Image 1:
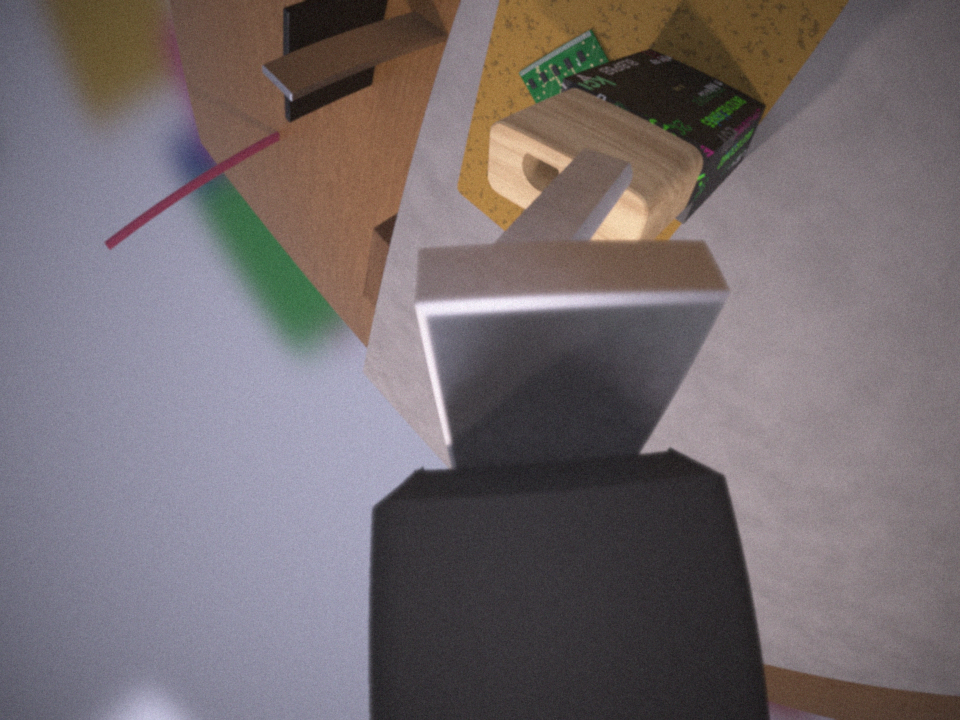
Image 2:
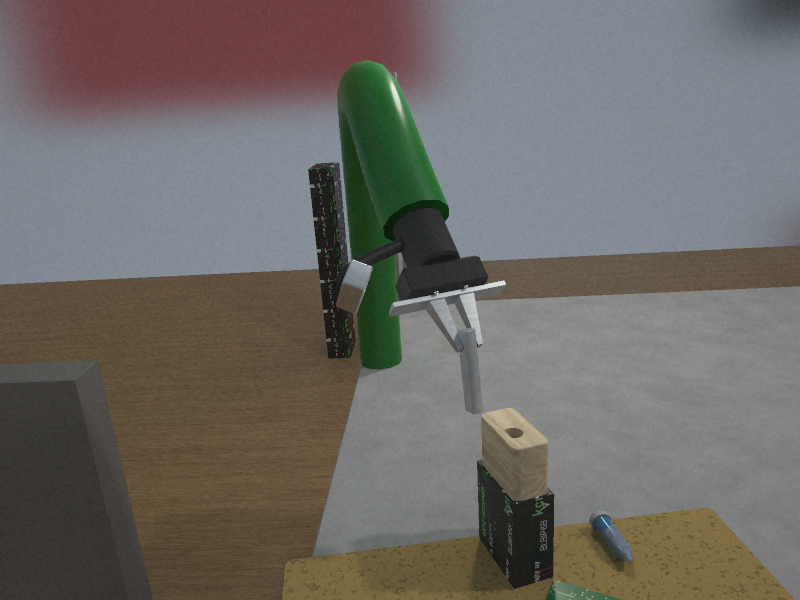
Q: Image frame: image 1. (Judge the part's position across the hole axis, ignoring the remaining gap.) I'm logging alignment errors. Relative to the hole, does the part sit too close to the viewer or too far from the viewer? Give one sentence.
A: It sits too close to the viewer.
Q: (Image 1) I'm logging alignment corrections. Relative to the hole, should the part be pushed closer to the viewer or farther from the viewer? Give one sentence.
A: It should be pushed farther from the viewer.
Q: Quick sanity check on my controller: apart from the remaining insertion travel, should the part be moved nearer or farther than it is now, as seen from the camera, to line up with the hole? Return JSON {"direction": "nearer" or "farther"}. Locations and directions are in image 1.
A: {"direction": "farther"}
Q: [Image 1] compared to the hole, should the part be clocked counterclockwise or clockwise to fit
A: clockwise
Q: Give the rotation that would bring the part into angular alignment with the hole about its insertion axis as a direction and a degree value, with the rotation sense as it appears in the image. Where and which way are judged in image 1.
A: clockwise 5.2 deg
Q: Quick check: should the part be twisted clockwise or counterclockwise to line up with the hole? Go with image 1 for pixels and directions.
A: clockwise
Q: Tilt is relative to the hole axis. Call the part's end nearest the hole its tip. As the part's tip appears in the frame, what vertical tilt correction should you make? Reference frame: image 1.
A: Tip tilted down
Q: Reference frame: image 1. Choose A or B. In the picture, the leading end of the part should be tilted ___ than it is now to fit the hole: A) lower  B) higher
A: A
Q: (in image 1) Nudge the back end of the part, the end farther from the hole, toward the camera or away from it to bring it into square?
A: Away from it
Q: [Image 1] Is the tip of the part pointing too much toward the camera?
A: No
